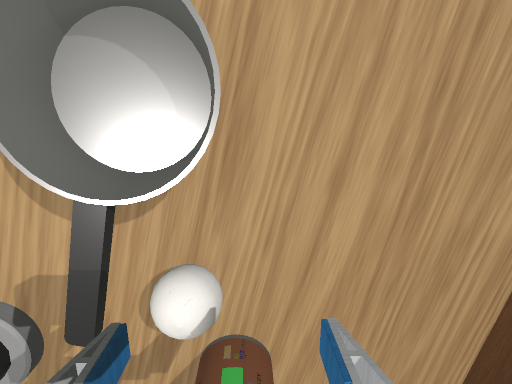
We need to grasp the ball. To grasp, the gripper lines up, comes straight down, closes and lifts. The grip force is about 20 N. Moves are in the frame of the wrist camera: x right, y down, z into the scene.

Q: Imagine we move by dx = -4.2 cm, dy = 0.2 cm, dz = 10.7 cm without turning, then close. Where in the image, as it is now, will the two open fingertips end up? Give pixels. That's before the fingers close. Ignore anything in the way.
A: (137, 270) and (236, 268)

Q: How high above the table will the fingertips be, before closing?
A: 3.7 cm

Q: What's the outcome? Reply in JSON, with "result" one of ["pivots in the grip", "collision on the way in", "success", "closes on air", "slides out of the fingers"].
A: {"result": "slides out of the fingers"}

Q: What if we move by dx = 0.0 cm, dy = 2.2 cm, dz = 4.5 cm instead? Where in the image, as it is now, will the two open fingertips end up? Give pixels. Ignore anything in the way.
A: (164, 336) and (302, 333)

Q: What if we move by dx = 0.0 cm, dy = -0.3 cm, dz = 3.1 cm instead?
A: (155, 302) and (306, 299)

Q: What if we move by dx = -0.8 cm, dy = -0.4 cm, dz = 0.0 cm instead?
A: (110, 328) and (301, 324)
